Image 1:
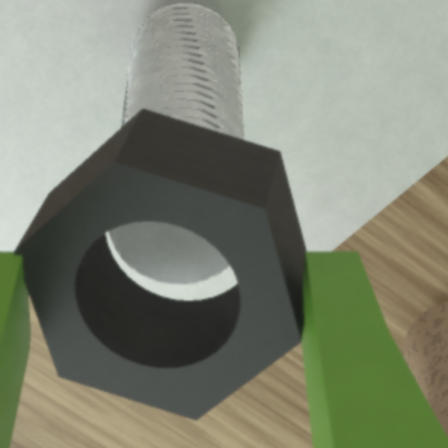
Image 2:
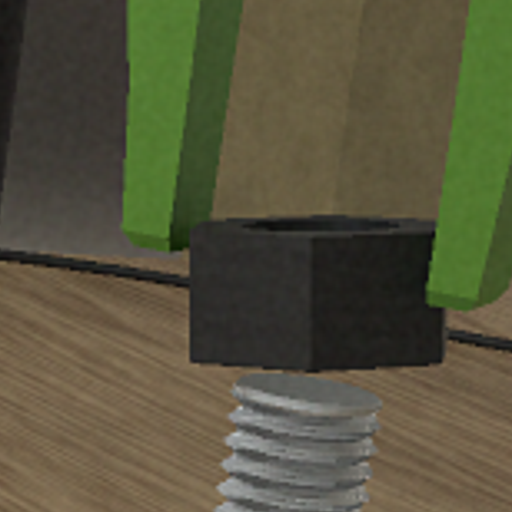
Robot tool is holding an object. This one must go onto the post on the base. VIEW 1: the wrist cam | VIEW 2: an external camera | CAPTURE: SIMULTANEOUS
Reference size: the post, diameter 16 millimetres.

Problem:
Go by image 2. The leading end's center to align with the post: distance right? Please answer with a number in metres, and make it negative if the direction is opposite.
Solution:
-0.0007
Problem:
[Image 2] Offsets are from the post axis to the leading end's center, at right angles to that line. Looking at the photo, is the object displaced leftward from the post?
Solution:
No
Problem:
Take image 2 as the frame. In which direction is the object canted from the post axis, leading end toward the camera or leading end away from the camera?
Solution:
Toward
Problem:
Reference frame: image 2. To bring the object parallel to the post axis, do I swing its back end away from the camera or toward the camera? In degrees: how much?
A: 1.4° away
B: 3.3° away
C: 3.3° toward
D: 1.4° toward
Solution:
C
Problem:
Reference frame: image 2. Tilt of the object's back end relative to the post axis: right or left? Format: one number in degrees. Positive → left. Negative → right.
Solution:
8.6
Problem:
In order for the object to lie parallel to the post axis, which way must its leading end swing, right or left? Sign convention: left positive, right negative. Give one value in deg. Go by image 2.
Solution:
8.6
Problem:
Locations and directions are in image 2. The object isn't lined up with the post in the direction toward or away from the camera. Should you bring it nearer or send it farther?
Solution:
Nearer
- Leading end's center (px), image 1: [181, 232]
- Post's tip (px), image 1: [178, 226]
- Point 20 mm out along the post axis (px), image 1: [174, 324]
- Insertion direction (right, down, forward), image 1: [0.00, -0.45, 0.90]
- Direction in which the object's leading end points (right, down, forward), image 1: [0.16, -0.43, 0.89]
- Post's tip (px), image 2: [309, 389]
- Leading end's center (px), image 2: [321, 356]
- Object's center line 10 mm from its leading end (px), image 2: [321, 260]
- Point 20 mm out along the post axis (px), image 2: [337, 199]
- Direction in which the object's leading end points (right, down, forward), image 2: [0.00, 0.99, 0.13]
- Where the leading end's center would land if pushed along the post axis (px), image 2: [316, 388]
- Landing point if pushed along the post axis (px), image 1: [181, 217]
